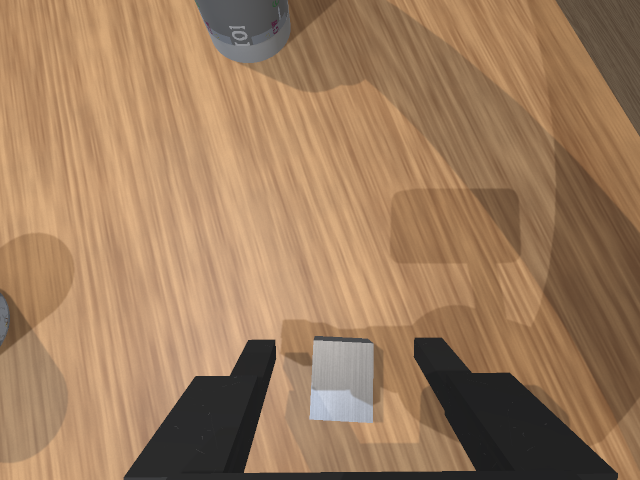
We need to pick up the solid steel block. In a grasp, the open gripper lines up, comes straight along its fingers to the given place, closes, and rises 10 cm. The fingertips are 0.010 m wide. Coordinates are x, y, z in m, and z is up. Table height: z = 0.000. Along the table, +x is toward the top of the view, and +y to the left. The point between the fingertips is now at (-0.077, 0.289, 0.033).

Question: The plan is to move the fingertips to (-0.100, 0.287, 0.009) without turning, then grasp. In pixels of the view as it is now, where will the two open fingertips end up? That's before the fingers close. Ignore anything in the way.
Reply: (286, 384) and (408, 383)

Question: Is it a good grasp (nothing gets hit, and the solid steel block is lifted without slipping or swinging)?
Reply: Yes

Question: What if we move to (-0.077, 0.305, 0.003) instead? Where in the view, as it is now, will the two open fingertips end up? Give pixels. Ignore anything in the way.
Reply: (258, 340) and (372, 338)

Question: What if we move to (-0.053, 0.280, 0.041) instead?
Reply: (294, 298) and (434, 296)
